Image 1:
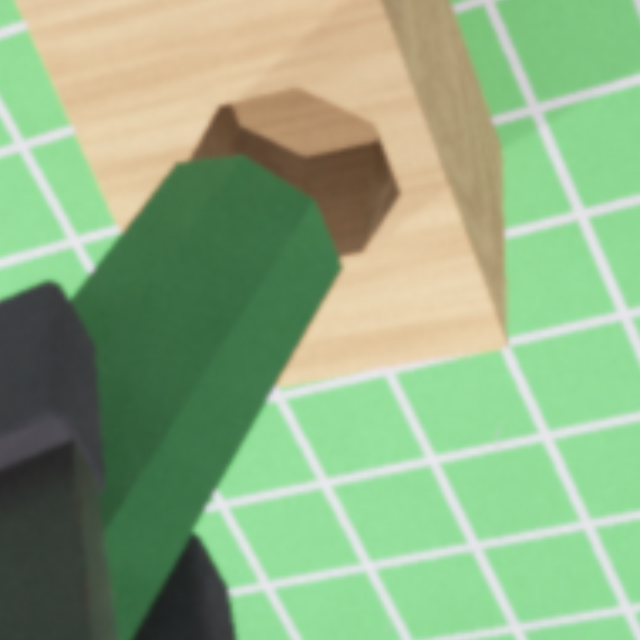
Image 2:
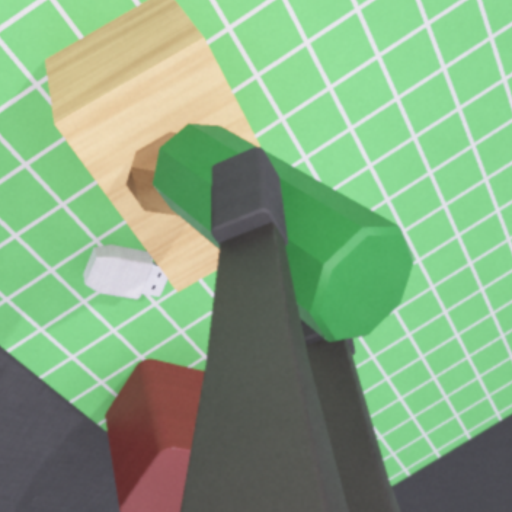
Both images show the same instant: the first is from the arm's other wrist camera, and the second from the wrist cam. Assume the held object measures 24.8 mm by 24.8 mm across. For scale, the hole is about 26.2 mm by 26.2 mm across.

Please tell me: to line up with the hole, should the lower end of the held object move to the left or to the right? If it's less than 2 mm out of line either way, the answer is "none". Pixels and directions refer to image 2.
Left

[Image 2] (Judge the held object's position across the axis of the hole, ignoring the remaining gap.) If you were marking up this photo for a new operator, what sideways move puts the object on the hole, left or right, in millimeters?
Left, 6 mm

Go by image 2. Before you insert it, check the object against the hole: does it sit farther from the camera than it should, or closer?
Closer

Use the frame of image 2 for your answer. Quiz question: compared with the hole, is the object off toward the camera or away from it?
Toward it

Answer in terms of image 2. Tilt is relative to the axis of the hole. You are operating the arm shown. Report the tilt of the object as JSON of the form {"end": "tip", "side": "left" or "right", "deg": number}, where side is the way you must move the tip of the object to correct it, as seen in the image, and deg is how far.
{"end": "tip", "side": "right", "deg": 17}

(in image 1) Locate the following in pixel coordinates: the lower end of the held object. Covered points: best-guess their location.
[249, 233]

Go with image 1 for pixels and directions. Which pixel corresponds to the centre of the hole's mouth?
[291, 179]

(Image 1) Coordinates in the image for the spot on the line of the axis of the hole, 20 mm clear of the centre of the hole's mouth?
[274, 274]

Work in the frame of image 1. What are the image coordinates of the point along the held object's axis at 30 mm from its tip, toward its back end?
[143, 391]

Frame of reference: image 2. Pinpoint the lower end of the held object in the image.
[193, 166]

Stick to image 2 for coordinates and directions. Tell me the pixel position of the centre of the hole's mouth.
[174, 175]

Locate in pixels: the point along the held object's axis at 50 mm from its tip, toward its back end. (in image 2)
[304, 242]

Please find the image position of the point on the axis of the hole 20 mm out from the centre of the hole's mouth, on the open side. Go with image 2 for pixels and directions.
[190, 212]

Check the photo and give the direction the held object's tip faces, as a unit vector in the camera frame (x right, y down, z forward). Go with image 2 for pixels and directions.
[-0.51, -0.36, 0.78]

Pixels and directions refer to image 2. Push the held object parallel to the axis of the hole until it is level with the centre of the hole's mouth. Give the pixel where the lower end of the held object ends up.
[188, 156]

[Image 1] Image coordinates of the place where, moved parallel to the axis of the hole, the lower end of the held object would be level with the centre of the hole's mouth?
[254, 208]
